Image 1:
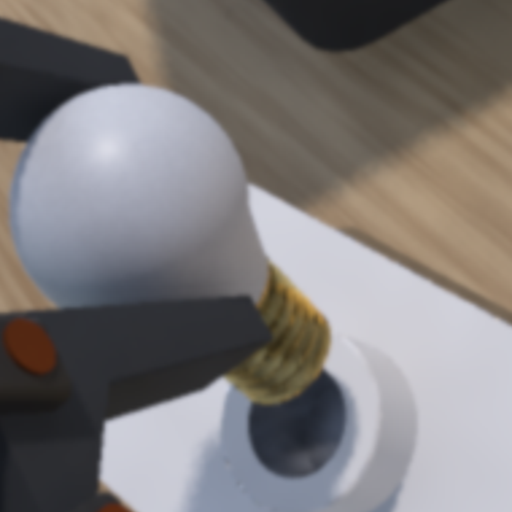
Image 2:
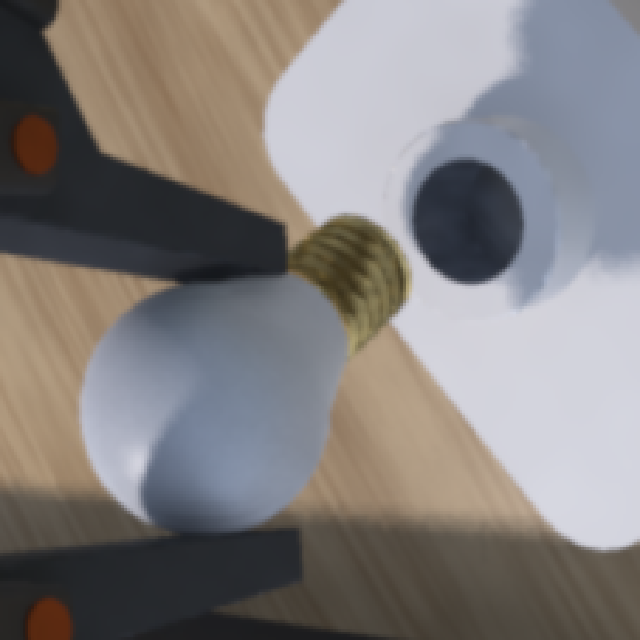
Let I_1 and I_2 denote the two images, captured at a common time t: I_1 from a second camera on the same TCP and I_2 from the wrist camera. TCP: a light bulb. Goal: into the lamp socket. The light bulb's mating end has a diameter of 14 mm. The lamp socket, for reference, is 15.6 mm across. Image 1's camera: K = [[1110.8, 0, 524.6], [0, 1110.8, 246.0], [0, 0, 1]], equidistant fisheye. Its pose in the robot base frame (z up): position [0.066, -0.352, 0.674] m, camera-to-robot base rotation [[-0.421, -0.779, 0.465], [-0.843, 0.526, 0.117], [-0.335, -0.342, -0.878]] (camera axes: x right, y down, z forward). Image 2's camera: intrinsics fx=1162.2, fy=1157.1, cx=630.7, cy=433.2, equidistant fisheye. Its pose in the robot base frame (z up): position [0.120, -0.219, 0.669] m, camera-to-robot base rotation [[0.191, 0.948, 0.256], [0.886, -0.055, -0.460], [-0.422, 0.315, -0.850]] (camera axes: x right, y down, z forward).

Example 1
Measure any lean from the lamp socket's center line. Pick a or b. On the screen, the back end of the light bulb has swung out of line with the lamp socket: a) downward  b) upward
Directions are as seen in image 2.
a
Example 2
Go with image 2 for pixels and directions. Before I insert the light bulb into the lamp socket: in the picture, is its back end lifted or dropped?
Dropped
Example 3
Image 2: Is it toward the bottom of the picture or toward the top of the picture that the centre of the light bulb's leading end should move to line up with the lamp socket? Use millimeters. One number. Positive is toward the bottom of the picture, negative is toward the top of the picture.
-2.1
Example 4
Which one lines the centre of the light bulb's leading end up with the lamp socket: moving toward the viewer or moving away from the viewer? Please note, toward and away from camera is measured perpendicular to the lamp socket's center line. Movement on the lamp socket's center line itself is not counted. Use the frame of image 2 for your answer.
toward
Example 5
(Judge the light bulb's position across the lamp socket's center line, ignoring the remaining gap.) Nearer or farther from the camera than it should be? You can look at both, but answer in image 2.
farther
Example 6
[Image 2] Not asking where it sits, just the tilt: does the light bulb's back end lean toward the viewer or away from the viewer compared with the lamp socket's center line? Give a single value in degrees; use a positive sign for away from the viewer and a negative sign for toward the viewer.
7
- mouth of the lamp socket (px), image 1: (295, 419)
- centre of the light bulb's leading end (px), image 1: (286, 356)
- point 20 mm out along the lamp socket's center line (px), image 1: (200, 395)
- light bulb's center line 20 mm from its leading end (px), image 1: (185, 261)
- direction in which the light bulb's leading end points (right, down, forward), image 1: [0.41, 0.58, 0.71]
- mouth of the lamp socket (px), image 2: (466, 222)
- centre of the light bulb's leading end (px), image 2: (364, 264)
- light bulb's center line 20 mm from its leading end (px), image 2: (262, 356)
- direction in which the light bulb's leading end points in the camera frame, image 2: [0.38, -0.58, 0.72]
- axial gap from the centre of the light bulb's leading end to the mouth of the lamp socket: 11.3 mm
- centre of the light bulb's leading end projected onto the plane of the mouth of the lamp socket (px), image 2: (415, 251)
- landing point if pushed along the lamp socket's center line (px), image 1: (335, 372)
